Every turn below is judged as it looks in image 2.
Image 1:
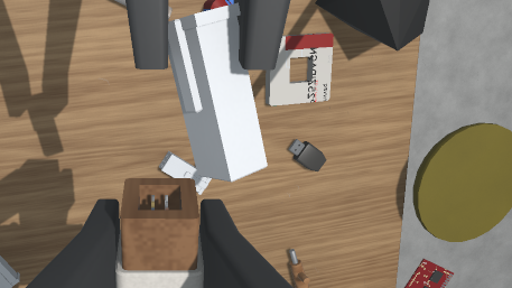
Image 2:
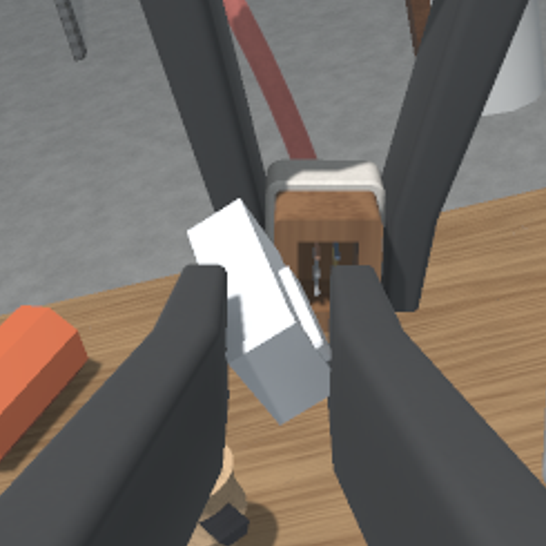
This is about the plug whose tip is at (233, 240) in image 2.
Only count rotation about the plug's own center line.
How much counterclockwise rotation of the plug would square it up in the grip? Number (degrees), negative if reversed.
-29
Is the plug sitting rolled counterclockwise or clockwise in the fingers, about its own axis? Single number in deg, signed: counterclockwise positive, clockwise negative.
+29
